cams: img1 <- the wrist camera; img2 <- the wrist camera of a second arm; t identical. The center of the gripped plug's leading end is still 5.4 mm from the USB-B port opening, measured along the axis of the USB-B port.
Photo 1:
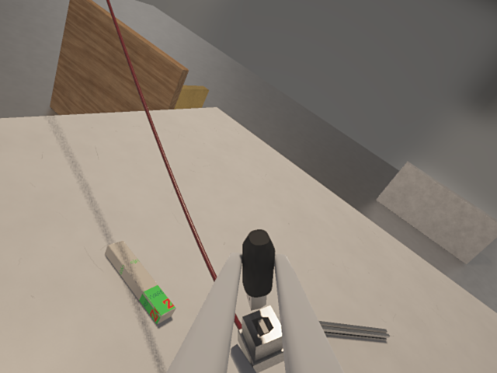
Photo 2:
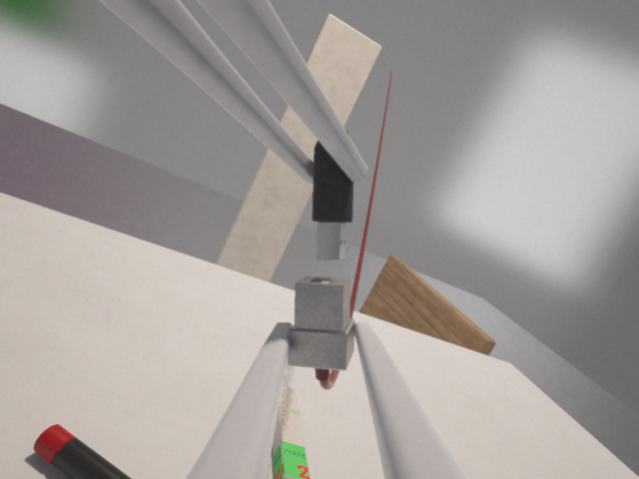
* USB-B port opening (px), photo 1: [263, 325]
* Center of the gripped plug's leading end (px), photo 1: [256, 301]
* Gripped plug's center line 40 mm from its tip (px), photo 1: [259, 238]
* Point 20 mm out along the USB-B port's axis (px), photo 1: [265, 299]
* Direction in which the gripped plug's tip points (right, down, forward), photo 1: [-0.01, 0.79, 0.61]
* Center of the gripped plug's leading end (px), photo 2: [331, 259]
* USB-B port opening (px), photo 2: [324, 280]
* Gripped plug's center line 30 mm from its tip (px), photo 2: [334, 164]
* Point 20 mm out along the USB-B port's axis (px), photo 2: [325, 213]
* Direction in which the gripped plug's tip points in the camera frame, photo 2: [-0.03, 1.00, 0.04]
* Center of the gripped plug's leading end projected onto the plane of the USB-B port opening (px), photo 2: [330, 276]
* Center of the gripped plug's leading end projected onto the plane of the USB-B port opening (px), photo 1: [256, 308]

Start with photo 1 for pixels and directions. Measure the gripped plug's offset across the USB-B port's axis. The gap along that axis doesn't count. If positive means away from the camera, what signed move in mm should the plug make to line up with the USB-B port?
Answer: -8 mm

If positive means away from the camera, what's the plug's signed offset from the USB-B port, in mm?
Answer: +8 mm

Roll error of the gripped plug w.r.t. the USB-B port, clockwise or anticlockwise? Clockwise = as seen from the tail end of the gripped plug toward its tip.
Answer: Clockwise

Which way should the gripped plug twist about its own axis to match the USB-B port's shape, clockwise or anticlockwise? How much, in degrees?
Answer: Anticlockwise, 9°

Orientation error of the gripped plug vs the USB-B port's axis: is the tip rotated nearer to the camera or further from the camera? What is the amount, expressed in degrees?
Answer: Nearer, 2°

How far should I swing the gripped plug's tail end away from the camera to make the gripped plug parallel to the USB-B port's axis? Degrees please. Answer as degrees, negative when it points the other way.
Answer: -2
